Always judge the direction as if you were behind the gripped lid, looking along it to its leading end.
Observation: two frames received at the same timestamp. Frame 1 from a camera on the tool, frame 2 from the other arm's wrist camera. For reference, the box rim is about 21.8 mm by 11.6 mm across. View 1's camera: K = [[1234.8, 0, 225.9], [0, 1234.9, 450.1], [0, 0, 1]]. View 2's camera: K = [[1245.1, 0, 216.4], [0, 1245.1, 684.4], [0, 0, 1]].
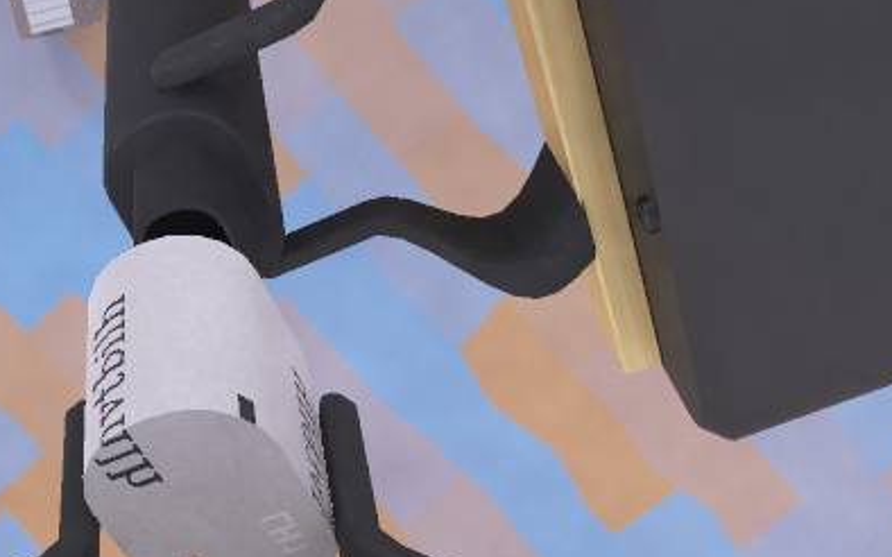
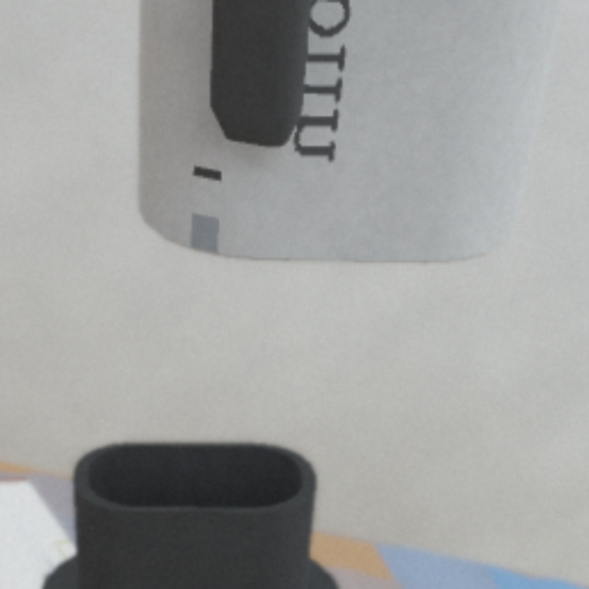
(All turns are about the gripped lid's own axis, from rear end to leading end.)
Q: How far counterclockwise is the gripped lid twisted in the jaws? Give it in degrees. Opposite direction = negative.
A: +26

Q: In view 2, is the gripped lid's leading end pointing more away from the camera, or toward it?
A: away
